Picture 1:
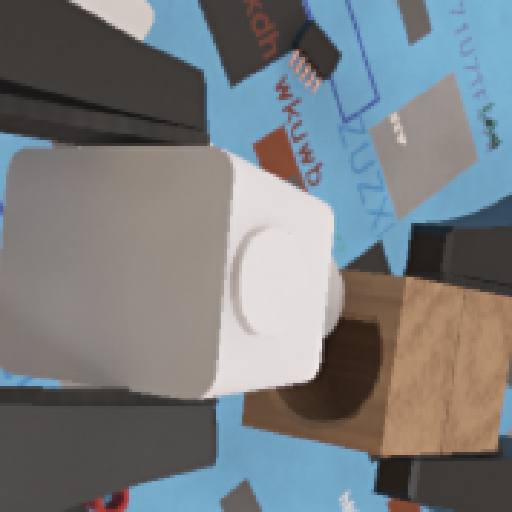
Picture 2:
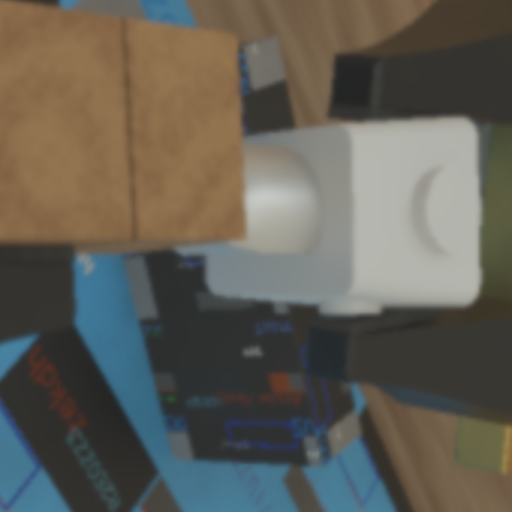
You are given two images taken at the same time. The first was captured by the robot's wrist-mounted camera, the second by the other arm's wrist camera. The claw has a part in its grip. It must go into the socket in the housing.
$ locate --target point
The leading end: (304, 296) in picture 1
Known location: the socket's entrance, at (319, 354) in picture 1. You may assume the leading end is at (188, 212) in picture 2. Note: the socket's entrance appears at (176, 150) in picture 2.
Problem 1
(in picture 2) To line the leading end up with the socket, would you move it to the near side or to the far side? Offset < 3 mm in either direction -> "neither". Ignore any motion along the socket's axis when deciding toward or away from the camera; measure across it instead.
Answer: neither
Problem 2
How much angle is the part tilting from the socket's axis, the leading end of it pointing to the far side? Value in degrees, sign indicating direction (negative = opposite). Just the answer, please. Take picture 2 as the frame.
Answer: 0
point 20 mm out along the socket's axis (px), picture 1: (223, 346)
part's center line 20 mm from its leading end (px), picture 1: (204, 282)
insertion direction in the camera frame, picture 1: [0.55, -0.02, 0.84]
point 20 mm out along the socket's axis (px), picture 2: (294, 157)
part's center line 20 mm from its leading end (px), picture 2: (303, 214)
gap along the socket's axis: 3 mm
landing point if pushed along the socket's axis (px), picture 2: (170, 212)
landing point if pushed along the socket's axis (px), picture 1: (316, 298)
